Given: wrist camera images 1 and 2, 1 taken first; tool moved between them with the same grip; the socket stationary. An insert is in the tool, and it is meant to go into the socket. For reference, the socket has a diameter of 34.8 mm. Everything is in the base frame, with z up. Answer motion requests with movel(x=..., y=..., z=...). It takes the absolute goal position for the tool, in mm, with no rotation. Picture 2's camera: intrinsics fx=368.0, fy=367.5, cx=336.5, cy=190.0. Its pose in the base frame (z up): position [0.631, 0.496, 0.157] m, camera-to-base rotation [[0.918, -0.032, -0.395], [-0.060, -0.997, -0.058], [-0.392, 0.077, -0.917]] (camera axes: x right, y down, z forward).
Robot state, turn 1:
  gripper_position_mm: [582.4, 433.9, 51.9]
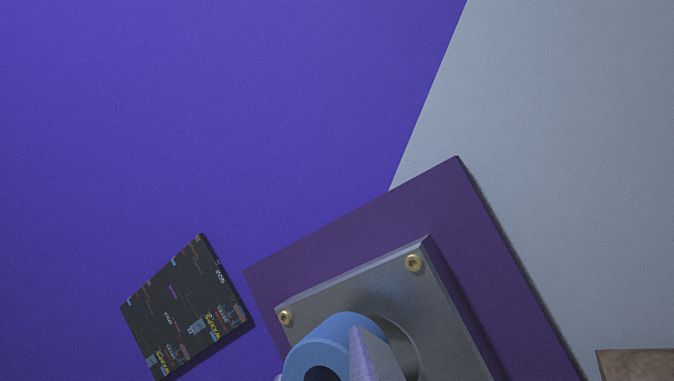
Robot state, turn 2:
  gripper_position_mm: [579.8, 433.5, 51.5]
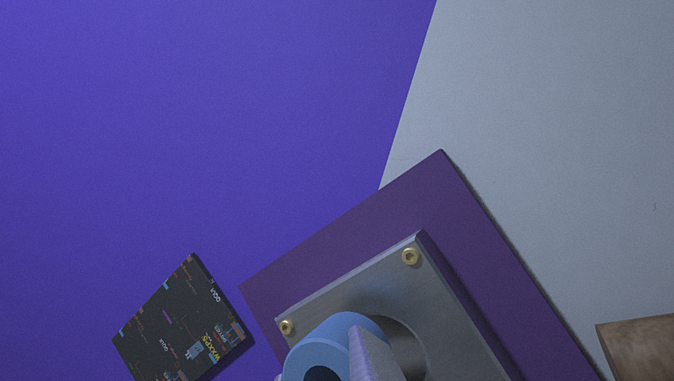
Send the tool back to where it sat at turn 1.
movel(x=582.4, y=433.9, z=51.9)

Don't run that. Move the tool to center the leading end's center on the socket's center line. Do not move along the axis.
movel(x=585.7, y=425.0, z=51.5)

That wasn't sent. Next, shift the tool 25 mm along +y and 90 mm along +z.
movel(x=579.8, y=458.5, z=141.5)
